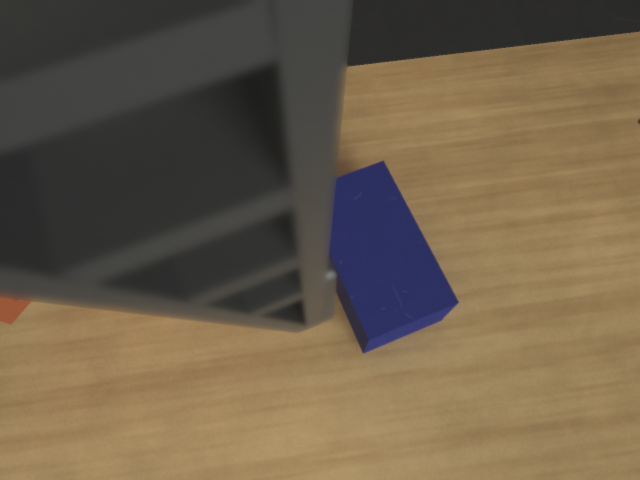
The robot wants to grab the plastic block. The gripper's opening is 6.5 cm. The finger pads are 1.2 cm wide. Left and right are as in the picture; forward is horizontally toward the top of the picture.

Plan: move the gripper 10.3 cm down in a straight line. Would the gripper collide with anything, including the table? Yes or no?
No
